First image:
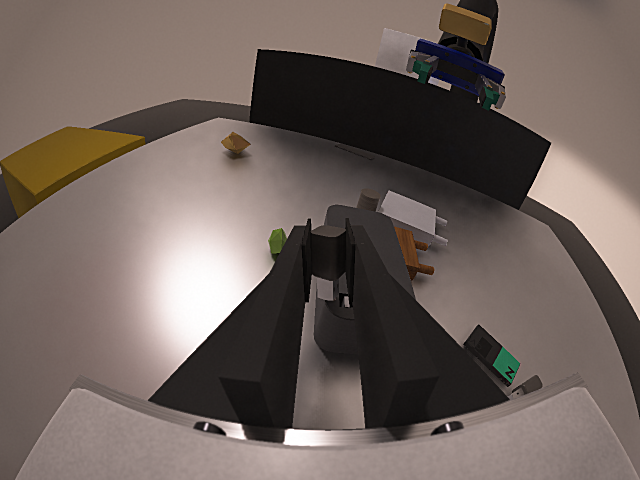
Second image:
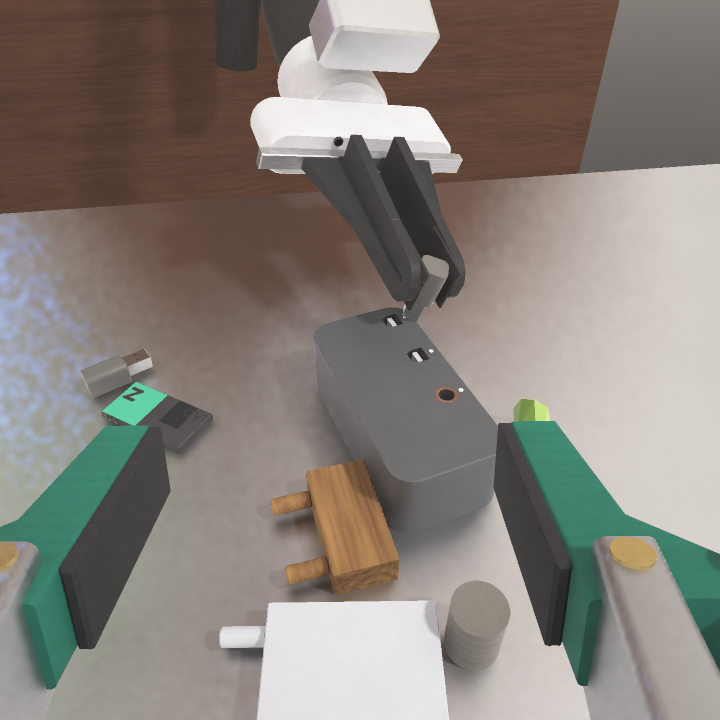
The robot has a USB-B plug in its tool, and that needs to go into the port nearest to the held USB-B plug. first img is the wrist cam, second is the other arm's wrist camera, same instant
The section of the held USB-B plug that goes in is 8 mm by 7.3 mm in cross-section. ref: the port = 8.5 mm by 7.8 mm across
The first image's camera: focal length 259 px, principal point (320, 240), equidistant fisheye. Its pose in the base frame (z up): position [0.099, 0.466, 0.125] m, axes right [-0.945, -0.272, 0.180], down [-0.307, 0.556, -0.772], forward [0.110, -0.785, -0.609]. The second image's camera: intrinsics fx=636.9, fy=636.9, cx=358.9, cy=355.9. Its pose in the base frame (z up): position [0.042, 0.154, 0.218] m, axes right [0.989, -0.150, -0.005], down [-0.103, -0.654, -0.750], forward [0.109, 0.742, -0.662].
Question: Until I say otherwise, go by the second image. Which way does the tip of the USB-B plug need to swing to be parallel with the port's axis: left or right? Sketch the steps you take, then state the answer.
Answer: Tip at (409, 313)
30 mm back along its center line: (433, 269)
If it were straight, that would be at (413, 259)
The difference has a component of 20.9 px right
At about 2.29 px/mm, that's 20.9 / 2.29 = 9.1 mm
Its top leans asin(9.1 / 30) = 18° that way, so its tip points left
Answer: Right
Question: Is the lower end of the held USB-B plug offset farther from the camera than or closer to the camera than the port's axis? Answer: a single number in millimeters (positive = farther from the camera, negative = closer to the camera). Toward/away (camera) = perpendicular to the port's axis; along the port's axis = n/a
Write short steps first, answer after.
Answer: The second image: tip at (409, 313), port at (392, 320)
The first image: tip at (328, 295), port at (347, 300)
Let g be the gap along the axis, d the offset away from the second image's camera, and s the offset to the right in the second image
s ≈ 8.3 mm
In the second image it looks 3.7 mm out along the axis: 0.79 g + 0.62 d - 0.01 s = 3.7
In the first image it looks -1.1 mm out along the axis: 0.66 g - 0.74 d + 0.1 s = -1.1
Solving: g = 1.6 mm, d = 4.0 mm
Answer: 4.0
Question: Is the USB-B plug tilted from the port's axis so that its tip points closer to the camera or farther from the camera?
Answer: Farther
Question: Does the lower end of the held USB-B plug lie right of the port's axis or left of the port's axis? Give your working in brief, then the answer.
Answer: Tip at (409, 313), port at (392, 320)
Gap along the axis ≈ 1.6 mm
Pushed straight in, it lands at (409, 316)
Its miss has a component of 17.5 px right
Scale that way ≈ 2.13 px/mm
Offset = 17.5 / 2.13 = 8.2 mm
Answer: Right
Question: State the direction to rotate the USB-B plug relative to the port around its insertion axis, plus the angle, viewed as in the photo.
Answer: counterclockwise, 31°
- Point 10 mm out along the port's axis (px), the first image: (353, 286)
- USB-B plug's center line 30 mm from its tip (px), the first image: (328, 234)
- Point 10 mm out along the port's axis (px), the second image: (392, 303)
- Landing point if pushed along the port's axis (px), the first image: (328, 297)
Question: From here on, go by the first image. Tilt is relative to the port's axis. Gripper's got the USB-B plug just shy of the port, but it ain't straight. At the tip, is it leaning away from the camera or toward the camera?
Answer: Toward
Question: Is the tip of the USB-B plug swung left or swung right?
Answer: It's swung right.
